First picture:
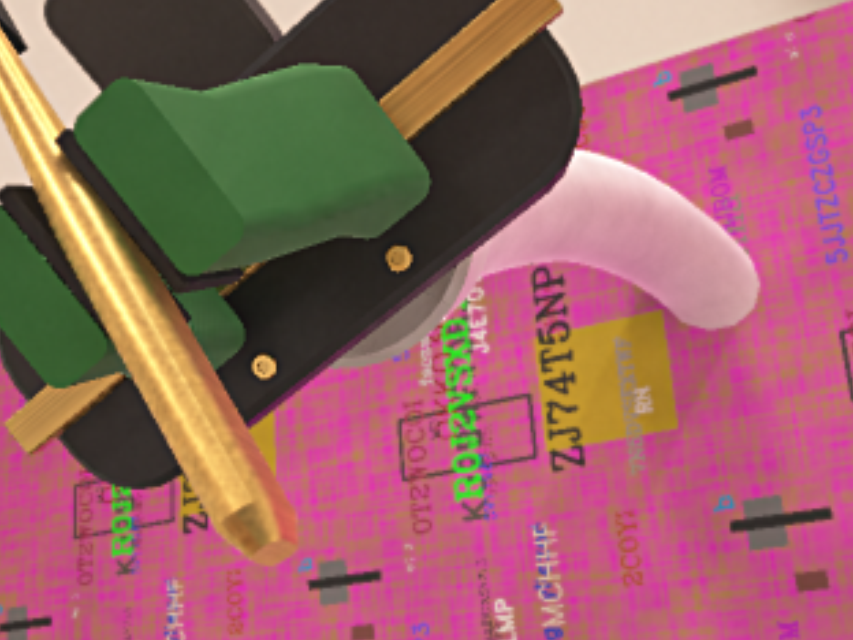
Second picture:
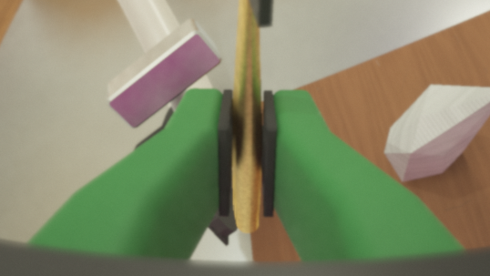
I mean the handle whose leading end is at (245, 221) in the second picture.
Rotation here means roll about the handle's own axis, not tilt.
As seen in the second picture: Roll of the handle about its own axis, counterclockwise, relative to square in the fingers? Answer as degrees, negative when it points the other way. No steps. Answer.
11
